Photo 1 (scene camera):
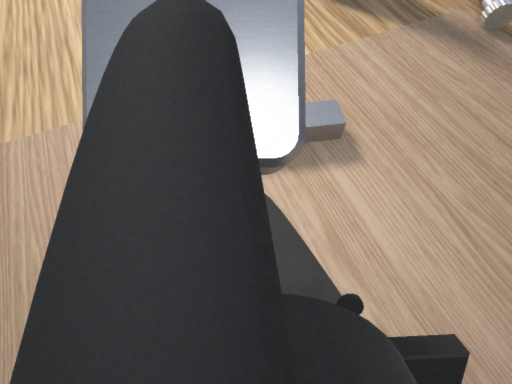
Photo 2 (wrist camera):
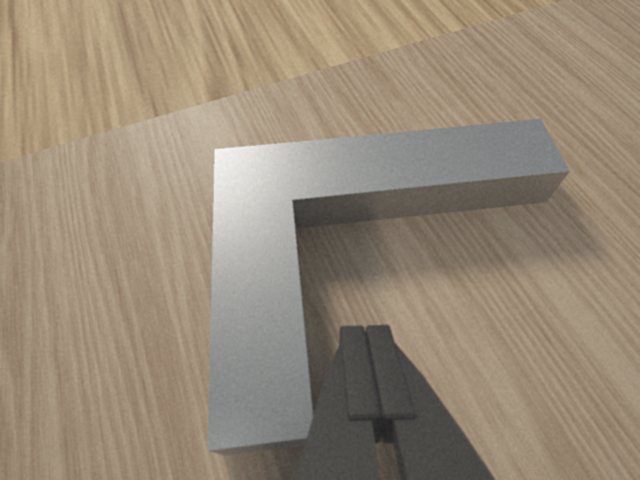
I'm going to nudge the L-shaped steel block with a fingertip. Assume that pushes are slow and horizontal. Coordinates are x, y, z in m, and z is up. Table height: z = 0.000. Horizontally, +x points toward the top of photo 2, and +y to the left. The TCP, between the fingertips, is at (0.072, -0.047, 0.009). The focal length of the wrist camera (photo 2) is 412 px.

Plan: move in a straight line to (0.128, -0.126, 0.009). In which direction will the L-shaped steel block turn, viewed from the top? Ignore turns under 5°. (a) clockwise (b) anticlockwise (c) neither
c

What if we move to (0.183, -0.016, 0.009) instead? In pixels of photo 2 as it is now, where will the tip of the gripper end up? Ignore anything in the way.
(267, 59)

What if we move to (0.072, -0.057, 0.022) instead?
(412, 317)

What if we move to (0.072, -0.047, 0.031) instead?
(372, 301)

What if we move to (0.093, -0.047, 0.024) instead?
(364, 234)

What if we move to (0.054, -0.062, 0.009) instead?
(432, 413)
